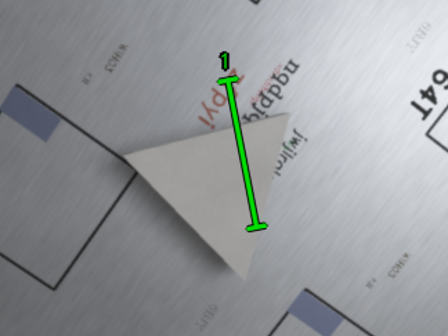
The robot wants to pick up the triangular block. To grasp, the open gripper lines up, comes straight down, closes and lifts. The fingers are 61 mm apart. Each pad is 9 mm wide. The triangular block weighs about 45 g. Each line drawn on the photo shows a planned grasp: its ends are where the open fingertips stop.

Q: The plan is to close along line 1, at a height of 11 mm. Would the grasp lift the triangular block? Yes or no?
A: No
